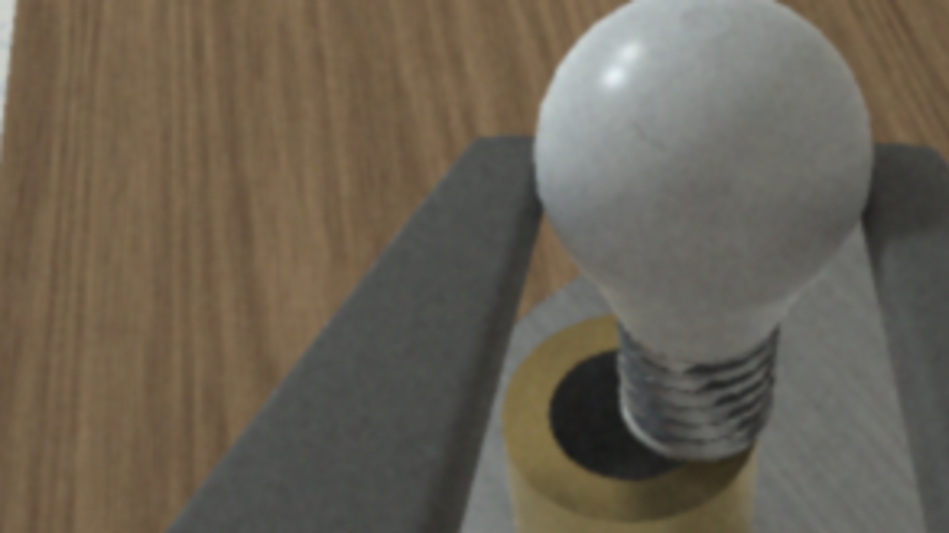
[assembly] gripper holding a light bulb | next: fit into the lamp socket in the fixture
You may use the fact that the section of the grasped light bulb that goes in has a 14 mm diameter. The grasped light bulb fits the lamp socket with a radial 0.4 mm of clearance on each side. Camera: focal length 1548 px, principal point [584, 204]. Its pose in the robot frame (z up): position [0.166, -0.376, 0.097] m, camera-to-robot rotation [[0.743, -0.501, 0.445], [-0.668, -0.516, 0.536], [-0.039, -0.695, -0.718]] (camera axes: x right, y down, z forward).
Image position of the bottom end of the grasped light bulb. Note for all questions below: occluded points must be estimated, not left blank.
[696, 403]
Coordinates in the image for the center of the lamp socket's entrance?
[630, 411]
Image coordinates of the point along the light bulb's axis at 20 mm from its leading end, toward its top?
[700, 246]
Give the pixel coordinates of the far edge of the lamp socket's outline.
[631, 347]
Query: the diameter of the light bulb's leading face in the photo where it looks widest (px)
150
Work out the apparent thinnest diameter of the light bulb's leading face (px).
116
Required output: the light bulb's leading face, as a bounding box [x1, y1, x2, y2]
[621, 346, 771, 463]
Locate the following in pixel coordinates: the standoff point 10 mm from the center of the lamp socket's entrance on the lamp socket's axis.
[628, 341]
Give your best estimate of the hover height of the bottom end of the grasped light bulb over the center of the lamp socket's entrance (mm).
1.2
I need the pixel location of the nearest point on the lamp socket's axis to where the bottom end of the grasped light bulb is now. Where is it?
[629, 403]
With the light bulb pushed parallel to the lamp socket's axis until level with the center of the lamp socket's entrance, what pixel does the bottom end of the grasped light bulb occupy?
[695, 411]
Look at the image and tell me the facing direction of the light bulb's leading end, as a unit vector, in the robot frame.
[-0.03, -0.03, -1.00]
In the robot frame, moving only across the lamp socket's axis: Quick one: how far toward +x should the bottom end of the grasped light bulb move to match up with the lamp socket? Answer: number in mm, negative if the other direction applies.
-4.4
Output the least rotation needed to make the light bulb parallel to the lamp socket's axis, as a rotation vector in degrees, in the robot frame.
[1, -2, 0]
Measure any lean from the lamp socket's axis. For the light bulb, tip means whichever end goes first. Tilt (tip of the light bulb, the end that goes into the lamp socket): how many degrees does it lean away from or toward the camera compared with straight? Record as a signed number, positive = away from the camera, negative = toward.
-2°
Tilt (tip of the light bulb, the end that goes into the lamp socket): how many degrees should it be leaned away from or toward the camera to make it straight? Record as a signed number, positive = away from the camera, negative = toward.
2°
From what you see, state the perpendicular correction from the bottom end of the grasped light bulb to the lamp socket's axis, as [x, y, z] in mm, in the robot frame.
[-4.4, 4.0, 0.0]
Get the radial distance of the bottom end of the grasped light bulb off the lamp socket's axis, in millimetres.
5.9
